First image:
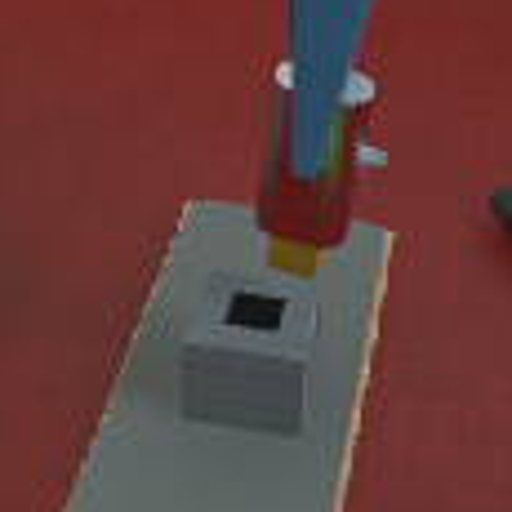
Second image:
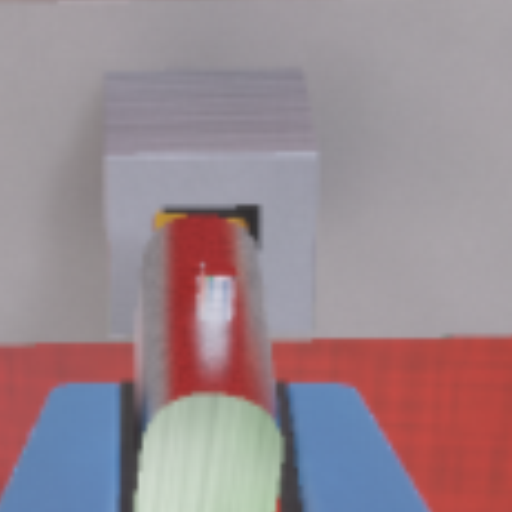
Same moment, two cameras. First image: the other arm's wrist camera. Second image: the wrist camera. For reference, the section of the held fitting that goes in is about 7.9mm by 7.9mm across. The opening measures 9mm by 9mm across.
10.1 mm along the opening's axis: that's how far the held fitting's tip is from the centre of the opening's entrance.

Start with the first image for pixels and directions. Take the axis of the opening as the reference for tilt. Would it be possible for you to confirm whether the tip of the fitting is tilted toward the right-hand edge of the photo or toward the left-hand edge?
It is tilted toward the left-hand edge.
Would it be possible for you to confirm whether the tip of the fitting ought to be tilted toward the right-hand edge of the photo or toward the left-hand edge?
It ought to be tilted toward the right-hand edge.
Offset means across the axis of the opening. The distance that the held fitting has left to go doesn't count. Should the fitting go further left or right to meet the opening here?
left
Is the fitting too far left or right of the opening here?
right
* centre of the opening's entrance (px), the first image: [255, 311]
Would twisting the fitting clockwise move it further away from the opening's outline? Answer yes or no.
Yes
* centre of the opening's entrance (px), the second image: [211, 247]
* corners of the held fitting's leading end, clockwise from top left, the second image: [155, 209], [245, 217], [235, 297], [146, 290]
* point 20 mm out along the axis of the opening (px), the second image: [221, 378]
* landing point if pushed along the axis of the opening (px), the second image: [191, 193]
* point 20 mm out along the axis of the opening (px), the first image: [260, 212]
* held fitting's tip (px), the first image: [295, 260]
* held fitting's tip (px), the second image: [195, 254]
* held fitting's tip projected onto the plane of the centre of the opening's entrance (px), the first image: [292, 309]
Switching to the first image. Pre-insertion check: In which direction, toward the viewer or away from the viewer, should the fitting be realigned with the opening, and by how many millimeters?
Toward the viewer, 1.0 mm
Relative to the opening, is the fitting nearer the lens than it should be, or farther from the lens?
Farther
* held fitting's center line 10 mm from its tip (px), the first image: [303, 210]
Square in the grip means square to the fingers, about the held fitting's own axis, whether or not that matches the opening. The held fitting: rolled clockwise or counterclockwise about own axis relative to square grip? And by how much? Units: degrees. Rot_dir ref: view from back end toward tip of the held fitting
clockwise, 5.5 deg
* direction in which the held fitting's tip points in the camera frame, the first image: [-0.12, 0.83, 0.54]
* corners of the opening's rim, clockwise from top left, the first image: [234, 291], [286, 298], [277, 332], [223, 324]
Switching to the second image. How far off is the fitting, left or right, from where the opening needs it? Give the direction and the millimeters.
1.5 mm left
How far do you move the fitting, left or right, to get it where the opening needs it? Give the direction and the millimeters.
1.5 mm right
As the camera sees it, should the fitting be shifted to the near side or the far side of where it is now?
the far side
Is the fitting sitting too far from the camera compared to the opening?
No
